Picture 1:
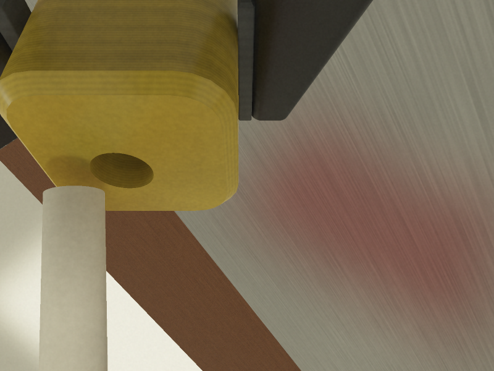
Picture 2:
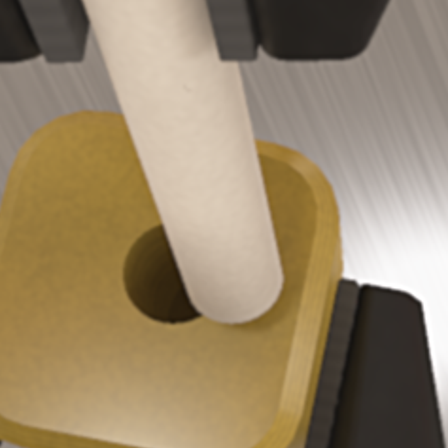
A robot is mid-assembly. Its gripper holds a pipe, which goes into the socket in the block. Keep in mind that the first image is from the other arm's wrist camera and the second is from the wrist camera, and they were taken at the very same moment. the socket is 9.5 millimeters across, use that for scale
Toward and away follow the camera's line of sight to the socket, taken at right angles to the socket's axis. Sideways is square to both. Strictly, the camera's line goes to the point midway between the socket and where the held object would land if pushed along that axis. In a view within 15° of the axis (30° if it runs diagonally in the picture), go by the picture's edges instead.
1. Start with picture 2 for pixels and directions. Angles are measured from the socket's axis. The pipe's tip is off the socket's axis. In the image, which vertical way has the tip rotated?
Down
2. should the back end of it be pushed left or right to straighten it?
right
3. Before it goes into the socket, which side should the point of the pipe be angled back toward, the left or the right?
It should be angled back toward the left.
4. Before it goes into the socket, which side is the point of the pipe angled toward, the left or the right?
It's angled toward the right.
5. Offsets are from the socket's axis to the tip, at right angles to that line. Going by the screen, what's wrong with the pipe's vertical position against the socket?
It's low
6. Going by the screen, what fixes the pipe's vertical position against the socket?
Bring it higher
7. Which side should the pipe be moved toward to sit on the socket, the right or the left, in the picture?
left
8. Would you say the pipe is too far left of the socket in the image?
No
